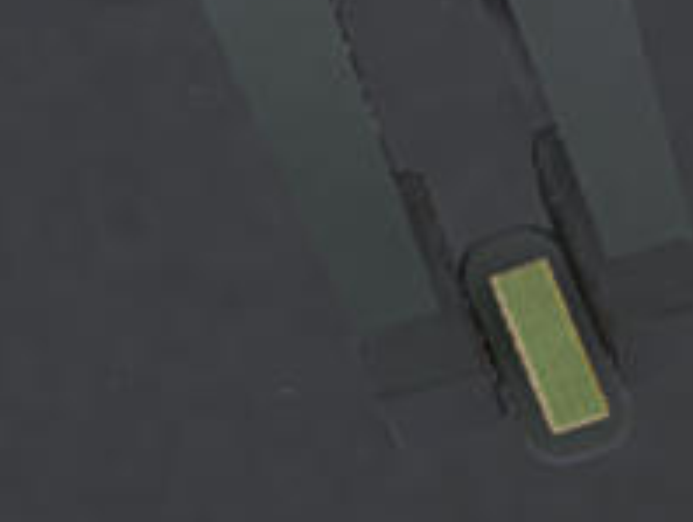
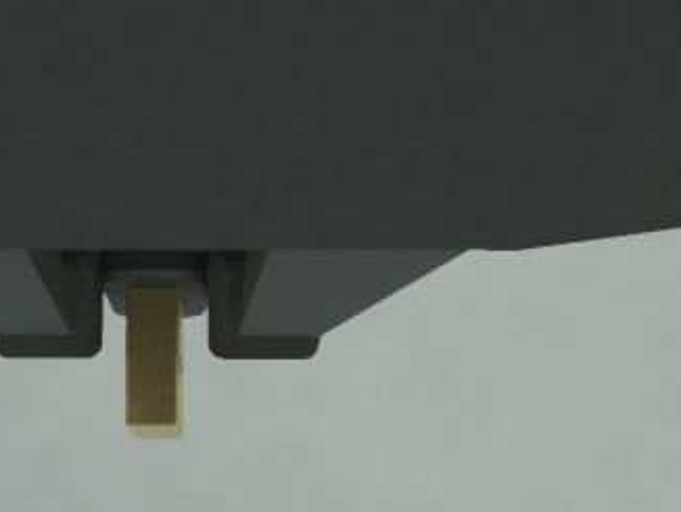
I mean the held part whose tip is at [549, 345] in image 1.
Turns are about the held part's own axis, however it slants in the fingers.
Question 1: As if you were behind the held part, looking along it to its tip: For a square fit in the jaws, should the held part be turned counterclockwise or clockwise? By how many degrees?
2° counterclockwise
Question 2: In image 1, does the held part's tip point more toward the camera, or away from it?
Toward
